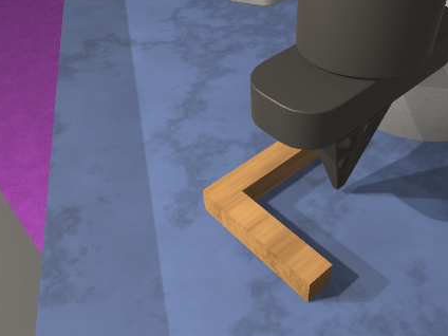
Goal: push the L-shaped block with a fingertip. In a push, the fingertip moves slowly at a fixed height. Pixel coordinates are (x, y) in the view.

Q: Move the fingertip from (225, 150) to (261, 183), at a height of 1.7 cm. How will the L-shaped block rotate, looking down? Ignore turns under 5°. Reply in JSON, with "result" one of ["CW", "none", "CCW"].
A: {"result": "none"}
